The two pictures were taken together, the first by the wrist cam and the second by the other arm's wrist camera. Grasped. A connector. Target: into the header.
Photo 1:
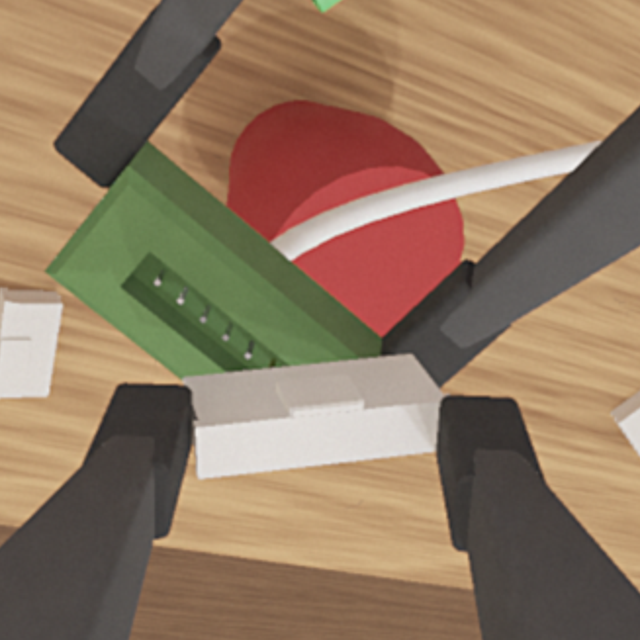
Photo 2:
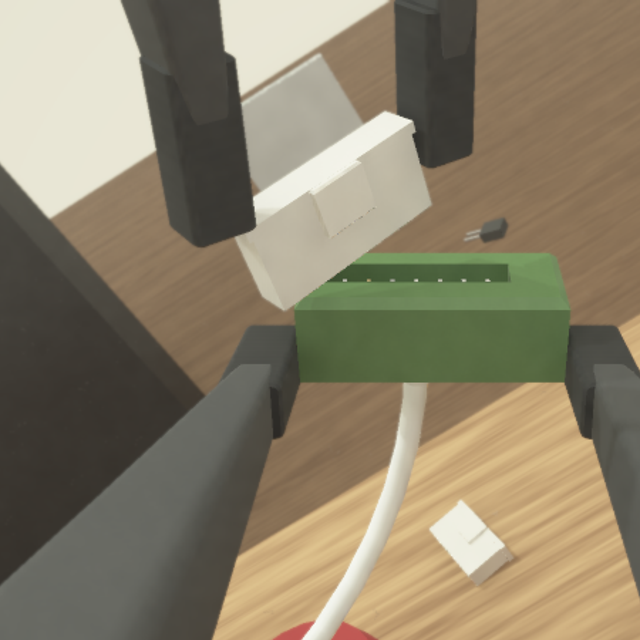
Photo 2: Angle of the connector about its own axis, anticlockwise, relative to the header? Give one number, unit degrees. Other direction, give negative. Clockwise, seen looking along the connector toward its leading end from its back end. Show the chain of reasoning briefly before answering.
Across its leading end, its midline runs from x=274, y=305 to x=419, y=200
Matched to the header, that would run from x=258, y=270 to x=443, y=231
So it's rolled about 41° anticlockwise
Answer: 41
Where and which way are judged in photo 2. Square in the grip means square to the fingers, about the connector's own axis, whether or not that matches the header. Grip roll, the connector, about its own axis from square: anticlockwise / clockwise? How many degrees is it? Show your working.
Across its leading end, its midline runs from x=274, y=305 to x=419, y=200
Square in the fingers, that would run from x=272, y=303 to x=421, y=201
So it's rolled about 2° anticlockwise
Answer: anticlockwise, 2°
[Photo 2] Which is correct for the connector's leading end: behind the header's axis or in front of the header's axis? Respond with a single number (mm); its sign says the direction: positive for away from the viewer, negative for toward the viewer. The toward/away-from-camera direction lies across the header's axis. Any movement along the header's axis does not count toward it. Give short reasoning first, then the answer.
Photo 2: leading end at x=349, y=250, header at x=416, y=272
Photo 1: leading end at x=299, y=386, header at x=224, y=341
Let g be the gap along the axis, d the offset away from photo 2's camera, and s the offset to the right in photo 2
s ≈ -11.3 mm
In photo 2 it looks 3.8 mm out along the axis: 0.9 g + 0.44 d + 0.02 s = 3.8
In photo 1 it looks 2.4 mm out along the axis: 0.41 g + 0.87 d - 0.28 s = 2.4
Solving: g = 6.4 mm, d = -3.9 mm
Answer: -3.9
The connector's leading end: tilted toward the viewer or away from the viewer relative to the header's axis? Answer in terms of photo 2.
away
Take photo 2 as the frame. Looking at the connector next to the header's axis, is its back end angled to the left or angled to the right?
left
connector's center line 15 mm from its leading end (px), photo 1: x=325, y=434
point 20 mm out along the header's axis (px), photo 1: x=203, y=401
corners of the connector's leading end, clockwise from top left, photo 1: x=182, y=376, x=411, y=353, x=409, y=396, x=185, y=420
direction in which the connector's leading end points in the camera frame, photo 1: [-0.21, -0.45, 0.87]
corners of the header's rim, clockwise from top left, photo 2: x=324, y=264, x=508, y=264, x=511, y=282, x=320, y=282
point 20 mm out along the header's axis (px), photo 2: x=415, y=163
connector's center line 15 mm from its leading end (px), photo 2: x=322, y=175
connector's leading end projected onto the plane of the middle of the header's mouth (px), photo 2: x=351, y=284
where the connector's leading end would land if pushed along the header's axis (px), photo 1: x=302, y=368
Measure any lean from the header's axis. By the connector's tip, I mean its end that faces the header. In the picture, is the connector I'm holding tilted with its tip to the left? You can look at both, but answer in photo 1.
Yes
